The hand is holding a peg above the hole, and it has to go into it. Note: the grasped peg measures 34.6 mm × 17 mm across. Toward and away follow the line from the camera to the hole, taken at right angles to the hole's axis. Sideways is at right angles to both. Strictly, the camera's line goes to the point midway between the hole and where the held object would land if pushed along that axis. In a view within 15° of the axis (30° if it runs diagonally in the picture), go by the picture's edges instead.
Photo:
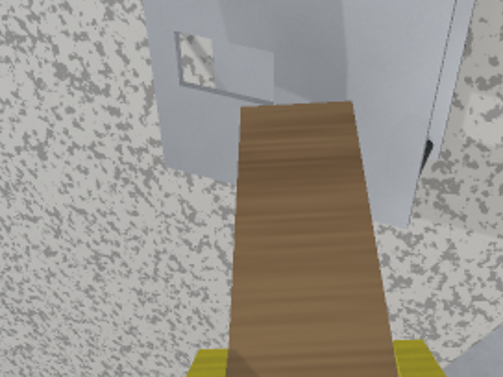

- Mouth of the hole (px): [224, 69]
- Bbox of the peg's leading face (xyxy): [245, 102, 347, 152]
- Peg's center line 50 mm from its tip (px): [302, 220]
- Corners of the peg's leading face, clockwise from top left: [245, 108], [347, 102], [346, 147], [249, 152]
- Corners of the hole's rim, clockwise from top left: [174, 31], [273, 52], [273, 107], [179, 85]
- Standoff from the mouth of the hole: 14.9 mm
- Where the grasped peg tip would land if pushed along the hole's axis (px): [312, 106]
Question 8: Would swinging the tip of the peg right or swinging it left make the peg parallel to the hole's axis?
Right
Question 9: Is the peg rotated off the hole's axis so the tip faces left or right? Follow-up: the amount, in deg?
Left, 16 degrees
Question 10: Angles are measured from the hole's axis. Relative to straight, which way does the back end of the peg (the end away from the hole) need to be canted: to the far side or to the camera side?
Far side
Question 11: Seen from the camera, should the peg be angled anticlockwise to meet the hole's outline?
No
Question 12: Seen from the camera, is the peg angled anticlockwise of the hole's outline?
Yes
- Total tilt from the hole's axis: 22 degrees
